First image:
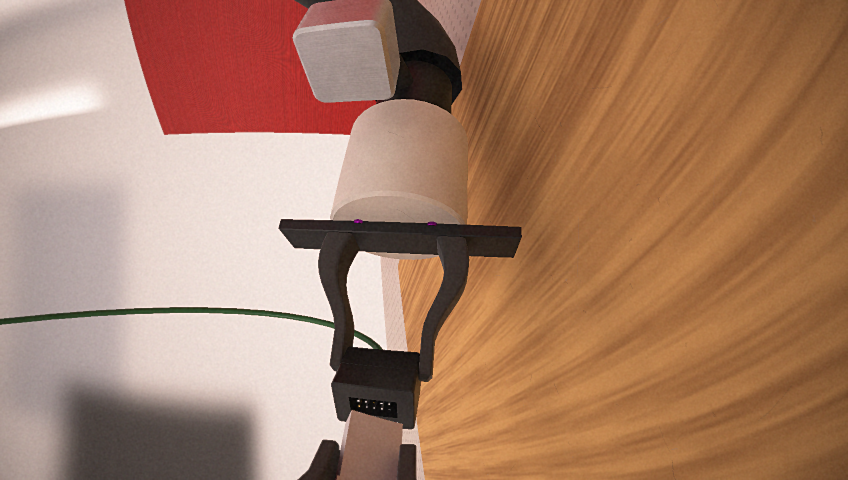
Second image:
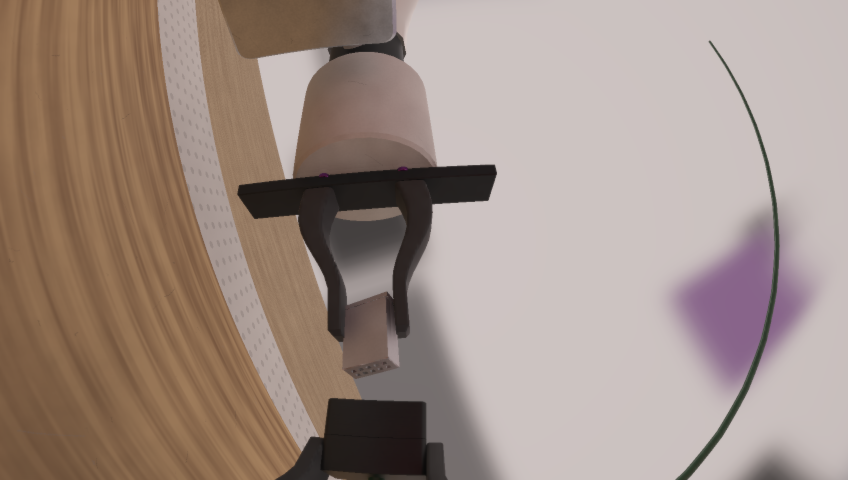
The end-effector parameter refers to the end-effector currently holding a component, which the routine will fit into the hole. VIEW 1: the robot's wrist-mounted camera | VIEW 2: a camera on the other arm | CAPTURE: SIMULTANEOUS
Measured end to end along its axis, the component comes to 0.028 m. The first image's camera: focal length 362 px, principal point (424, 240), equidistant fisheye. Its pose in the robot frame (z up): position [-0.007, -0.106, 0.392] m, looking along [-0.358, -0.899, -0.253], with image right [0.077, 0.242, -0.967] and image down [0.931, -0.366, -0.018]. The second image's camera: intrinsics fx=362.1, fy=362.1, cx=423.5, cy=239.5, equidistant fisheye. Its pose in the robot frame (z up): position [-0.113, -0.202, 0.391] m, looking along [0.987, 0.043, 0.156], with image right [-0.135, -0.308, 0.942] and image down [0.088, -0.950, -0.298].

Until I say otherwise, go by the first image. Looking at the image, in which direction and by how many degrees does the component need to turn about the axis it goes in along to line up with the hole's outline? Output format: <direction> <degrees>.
counterclockwise 22
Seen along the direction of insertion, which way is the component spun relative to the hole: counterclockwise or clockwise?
It's spun clockwise.
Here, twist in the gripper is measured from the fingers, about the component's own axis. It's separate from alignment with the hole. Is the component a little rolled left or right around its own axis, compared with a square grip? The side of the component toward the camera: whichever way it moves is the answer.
Right
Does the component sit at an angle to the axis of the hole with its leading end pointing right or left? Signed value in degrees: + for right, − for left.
-7
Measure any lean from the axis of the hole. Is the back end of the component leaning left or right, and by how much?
Right, 7°
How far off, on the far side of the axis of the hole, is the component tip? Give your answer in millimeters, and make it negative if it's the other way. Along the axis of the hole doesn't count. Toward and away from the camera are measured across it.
-6.5
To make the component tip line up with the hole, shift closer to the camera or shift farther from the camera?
Farther
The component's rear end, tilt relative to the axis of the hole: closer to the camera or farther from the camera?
Farther
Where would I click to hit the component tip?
(373, 423)
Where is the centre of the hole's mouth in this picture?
(373, 407)
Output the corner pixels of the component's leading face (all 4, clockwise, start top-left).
(351, 409), (402, 423), (394, 436), (345, 422)
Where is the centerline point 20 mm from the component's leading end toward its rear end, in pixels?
(368, 472)
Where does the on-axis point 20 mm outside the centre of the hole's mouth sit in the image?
(361, 447)
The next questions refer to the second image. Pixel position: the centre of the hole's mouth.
(380, 410)
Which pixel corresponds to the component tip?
(370, 369)
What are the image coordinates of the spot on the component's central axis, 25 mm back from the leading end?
(370, 312)
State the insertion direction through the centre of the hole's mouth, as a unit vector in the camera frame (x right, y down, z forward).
[0.00, 0.71, -0.70]
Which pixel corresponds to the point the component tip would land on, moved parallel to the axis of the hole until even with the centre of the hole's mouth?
(367, 404)
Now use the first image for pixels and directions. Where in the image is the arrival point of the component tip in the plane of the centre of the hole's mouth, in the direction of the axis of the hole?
(380, 398)
